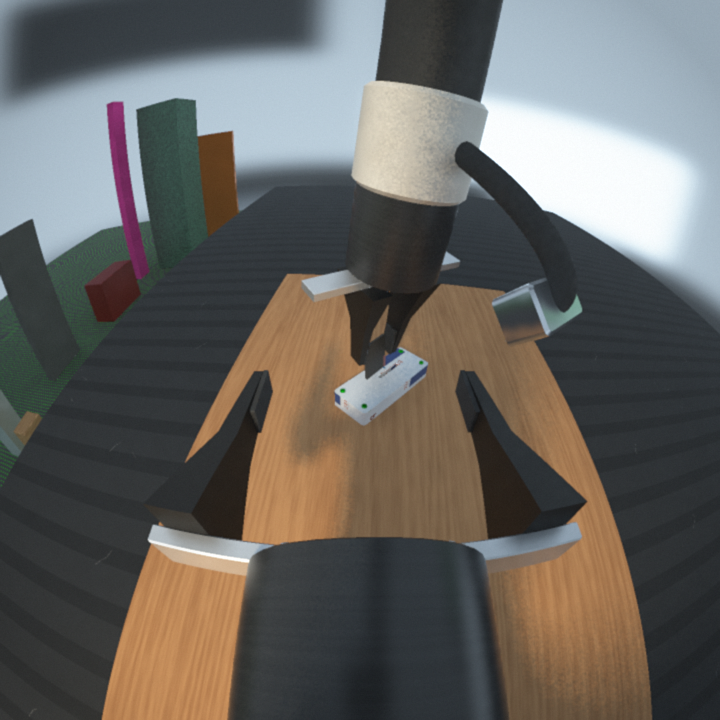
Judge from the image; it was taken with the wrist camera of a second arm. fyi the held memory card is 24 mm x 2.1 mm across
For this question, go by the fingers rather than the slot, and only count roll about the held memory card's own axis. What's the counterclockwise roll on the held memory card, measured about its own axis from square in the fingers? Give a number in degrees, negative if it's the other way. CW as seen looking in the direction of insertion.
14.0

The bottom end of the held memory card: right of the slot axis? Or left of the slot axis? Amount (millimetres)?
Left, 10.7 mm

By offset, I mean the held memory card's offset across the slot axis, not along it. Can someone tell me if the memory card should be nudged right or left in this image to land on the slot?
It should be nudged right.

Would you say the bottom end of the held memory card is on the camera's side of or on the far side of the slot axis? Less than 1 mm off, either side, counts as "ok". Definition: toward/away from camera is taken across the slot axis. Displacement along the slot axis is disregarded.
Camera's side

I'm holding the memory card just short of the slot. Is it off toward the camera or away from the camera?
It's off toward the camera.
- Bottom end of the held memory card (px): [375, 372]
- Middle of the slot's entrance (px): [388, 370]
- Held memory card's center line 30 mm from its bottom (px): [374, 342]
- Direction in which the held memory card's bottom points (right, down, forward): [0.07, 0.80, 0.60]
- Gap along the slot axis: 3.8 mm
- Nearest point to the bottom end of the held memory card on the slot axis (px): [388, 367]
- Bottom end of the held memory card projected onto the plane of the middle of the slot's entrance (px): [375, 375]
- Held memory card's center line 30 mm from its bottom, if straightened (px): [378, 343]
